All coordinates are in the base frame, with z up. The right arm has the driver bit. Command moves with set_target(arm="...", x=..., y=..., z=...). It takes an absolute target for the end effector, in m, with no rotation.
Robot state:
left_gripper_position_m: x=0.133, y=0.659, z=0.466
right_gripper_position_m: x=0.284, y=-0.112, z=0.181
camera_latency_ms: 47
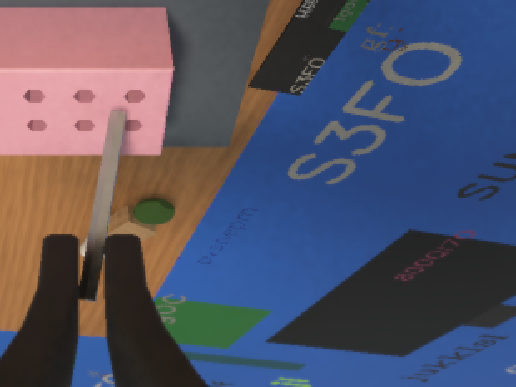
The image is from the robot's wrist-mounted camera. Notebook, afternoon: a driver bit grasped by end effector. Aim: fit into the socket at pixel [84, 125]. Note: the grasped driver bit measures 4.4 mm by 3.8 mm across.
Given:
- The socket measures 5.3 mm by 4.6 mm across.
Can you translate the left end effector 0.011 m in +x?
set_target(arm="left", x=0.144, y=0.659, z=0.466)
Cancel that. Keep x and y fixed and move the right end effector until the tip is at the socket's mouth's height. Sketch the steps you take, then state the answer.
Now at x=0.284, y=-0.112, z=0.181
Move by x=0.000, y=0.000, z=-0.001
x: 0.284 + 0.000 = 0.284
y: -0.112 + 0.000 = -0.112
z: 0.181 - 0.001 = 0.180
Answer: set_target(arm="right", x=0.284, y=-0.112, z=0.180)
